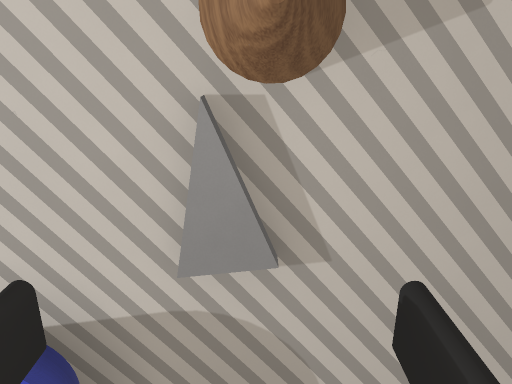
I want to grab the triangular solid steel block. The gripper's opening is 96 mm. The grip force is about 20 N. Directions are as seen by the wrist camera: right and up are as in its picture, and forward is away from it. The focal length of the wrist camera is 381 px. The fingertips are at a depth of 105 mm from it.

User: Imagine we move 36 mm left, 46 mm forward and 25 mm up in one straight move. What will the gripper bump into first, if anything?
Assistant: Nothing
